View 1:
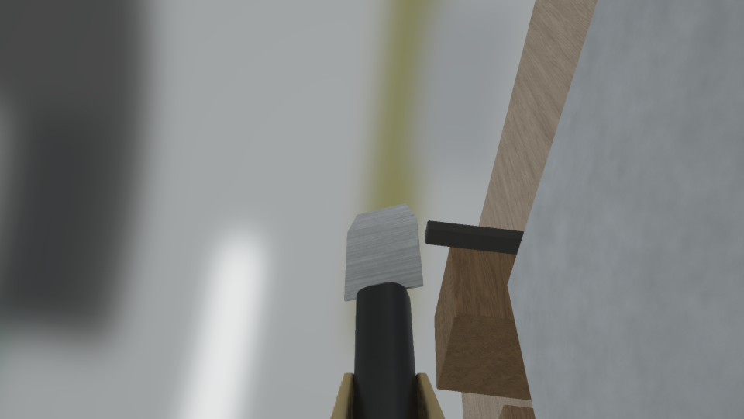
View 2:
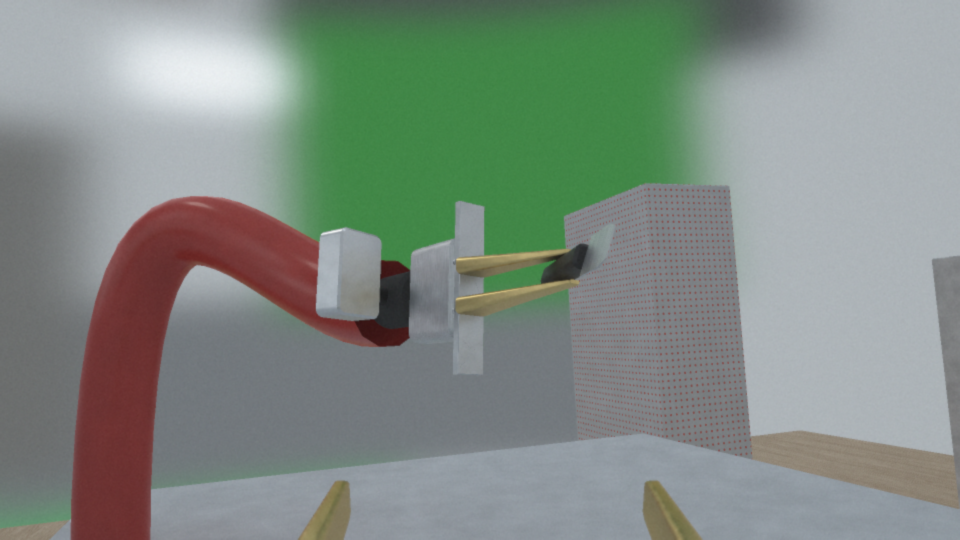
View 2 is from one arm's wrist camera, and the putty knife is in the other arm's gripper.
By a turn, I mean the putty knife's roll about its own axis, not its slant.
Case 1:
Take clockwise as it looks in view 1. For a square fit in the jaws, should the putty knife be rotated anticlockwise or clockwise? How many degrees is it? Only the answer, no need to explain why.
clockwise, 18 degrees
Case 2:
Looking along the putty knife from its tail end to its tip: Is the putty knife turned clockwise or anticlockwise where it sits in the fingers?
anticlockwise
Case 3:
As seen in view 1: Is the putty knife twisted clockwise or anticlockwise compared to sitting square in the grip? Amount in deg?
anticlockwise, 18 degrees
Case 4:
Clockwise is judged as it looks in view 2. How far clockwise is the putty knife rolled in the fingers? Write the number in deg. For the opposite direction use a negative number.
18
